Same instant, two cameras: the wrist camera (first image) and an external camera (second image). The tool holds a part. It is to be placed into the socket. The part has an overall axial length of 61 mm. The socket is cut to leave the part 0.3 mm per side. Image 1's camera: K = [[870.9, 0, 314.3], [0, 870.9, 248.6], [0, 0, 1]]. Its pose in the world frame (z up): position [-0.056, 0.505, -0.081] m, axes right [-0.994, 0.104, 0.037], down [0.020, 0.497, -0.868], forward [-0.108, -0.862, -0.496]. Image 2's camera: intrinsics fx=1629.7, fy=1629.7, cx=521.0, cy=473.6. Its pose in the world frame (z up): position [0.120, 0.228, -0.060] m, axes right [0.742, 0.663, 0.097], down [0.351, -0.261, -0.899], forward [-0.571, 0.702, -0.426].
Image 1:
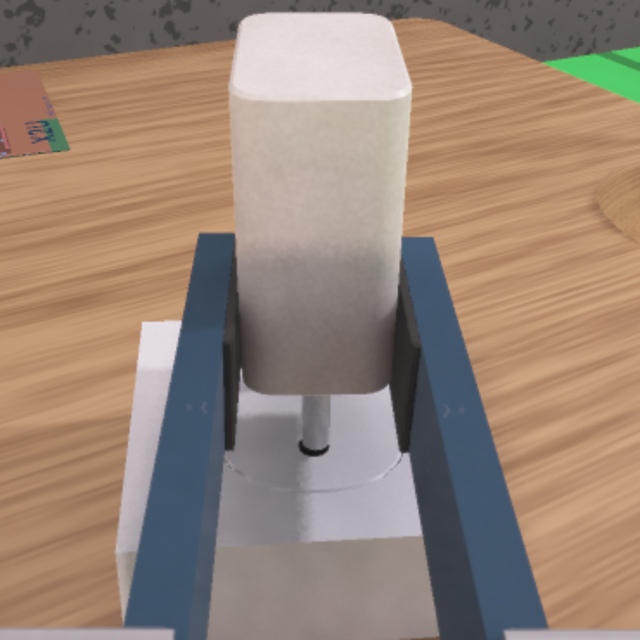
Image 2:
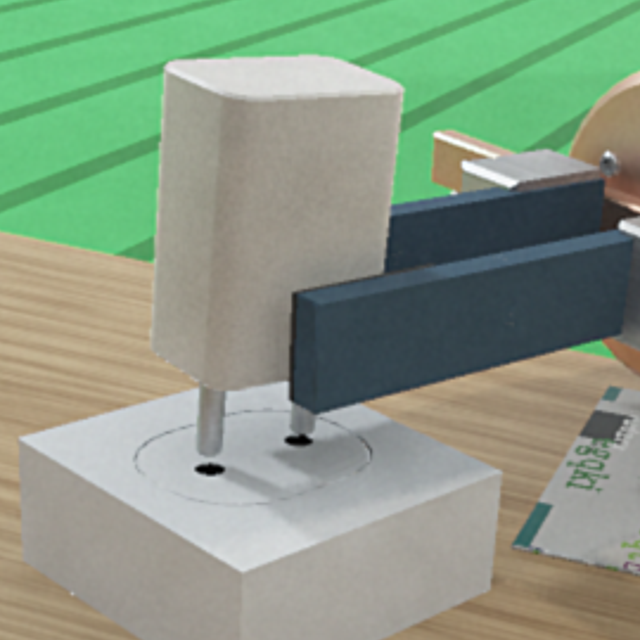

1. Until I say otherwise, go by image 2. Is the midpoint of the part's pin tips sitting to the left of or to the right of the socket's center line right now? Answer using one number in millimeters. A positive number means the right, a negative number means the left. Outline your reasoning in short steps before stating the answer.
Leading end at [256, 441], socket at [255, 454]
Gap along the axis ≈ 1.9 mm
Pushed straight in, it lands at [256, 451]
Its miss has a component of 0.6 px to the right
Scale that way ≈ 6.04 px/mm
Offset = 0.6 / 6.04 = 0.1 mm
Answer: +0.1
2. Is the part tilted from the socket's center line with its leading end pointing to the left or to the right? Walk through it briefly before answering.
Leading end at [256, 441]
50 mm back along its center line: [280, 149]
If it were straight, that would be at [265, 147]
The difference has a component of 15.2 px to the right
At about 6.55 px/mm, that's 15.2 / 6.55 = 2.3 mm
Its tail end leans asin(2.3 / 50) = 3° that way, so its leading end points to the left
Answer: left
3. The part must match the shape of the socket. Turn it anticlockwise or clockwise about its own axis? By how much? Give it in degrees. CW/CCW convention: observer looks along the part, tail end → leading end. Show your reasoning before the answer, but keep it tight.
Across its leading end, its midline runs from [197, 454] to [311, 428]
Matched to the socket, that would run from [201, 456] to [308, 426]
So it's rolled about 5° clockwise
Answer: anticlockwise, 5°
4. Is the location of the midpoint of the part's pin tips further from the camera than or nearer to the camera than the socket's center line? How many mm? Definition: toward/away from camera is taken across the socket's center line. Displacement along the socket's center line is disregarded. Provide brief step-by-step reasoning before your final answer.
Image 2: leading end at [256, 441], socket at [255, 454]
Image 1: leading end at [314, 402], socket at [308, 407]
Let g be the gap along the axis, d the offset away from image 2's camera, and s the offset to the right in image 2
s ≈ 0.1 mm
In image 2 it looks 2.3 mm out along the axis: 0.9 g + 0.43 d = 2.3
In image 1 it looks 1.0 mm across the axis (right is positive): 0.83 d - 0.55 s = 1.0
Solving: g = 1.9 mm, d = 1.3 mm
Answer: further, 1.3 mm
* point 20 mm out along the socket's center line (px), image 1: [312, 309]
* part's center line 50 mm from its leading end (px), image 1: [317, 129]
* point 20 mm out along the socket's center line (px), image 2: [258, 343]
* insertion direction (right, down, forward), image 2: [-0.10, 0.90, 0.43]
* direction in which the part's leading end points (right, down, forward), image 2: [-0.14, 0.90, 0.42]
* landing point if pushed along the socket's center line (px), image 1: [314, 410]
